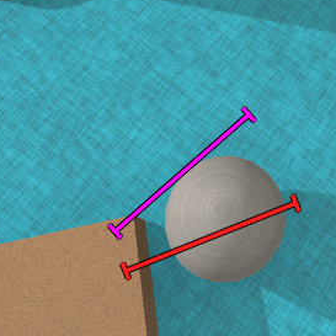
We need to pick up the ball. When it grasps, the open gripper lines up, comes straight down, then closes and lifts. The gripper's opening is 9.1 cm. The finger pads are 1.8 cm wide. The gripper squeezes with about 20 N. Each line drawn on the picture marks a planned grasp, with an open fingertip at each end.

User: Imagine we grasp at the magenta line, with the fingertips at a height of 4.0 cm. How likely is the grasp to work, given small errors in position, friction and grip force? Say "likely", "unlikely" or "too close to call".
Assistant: unlikely
